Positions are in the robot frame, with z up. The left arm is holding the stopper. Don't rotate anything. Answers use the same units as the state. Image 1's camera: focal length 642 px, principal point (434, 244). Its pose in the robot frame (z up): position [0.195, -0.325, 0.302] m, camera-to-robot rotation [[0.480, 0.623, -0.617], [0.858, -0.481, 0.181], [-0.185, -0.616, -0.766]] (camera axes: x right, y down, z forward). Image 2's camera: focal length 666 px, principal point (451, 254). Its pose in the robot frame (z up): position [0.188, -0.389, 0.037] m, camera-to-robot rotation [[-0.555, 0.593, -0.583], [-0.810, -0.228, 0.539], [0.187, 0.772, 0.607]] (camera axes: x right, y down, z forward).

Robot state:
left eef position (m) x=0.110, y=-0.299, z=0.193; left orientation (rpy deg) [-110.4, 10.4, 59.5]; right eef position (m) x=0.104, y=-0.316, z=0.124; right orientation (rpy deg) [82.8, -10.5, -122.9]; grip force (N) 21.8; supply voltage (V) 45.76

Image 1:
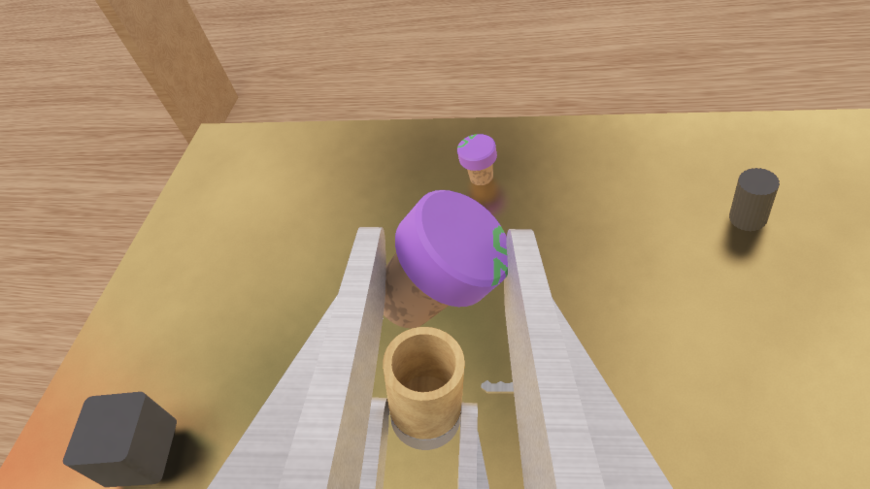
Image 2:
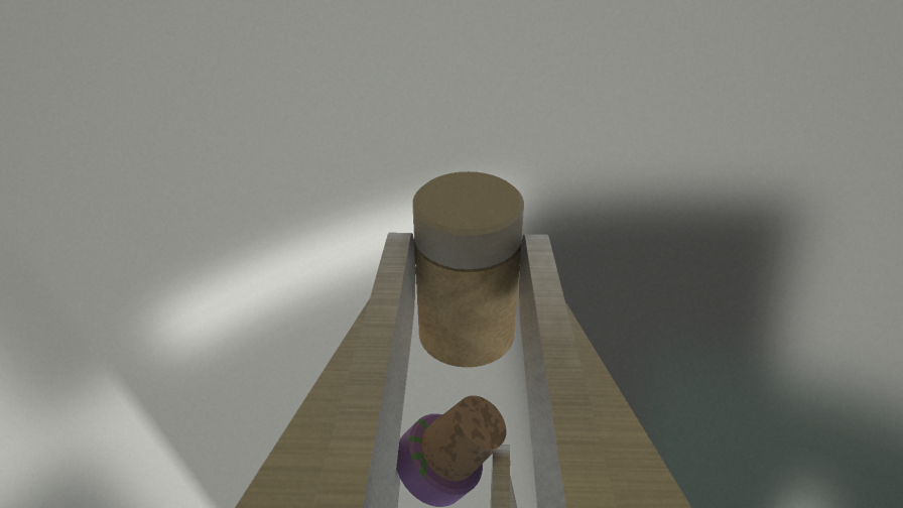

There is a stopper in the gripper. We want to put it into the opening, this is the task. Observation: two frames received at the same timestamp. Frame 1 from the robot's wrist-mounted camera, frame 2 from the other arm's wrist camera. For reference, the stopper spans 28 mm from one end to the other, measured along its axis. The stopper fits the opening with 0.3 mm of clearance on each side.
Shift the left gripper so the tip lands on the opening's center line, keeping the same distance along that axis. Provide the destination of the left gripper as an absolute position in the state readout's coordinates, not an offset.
x=0.112, y=-0.295, z=0.192
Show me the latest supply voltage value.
45.76 V
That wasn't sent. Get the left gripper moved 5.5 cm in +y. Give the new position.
x=0.110, y=-0.244, z=0.193
